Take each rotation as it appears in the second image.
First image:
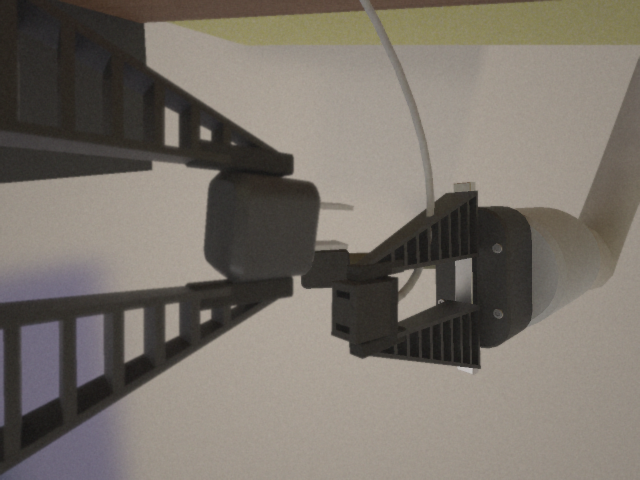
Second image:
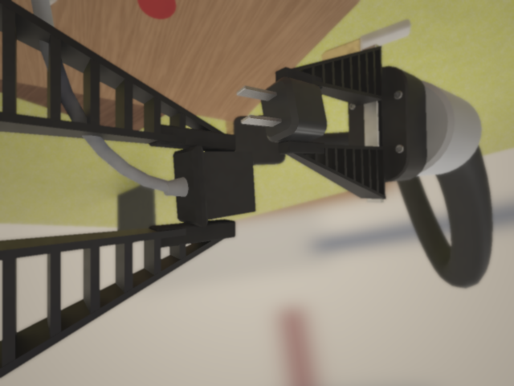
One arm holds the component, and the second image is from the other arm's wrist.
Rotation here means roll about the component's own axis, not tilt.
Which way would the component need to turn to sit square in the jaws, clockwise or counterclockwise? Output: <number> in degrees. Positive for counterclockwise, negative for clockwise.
-11
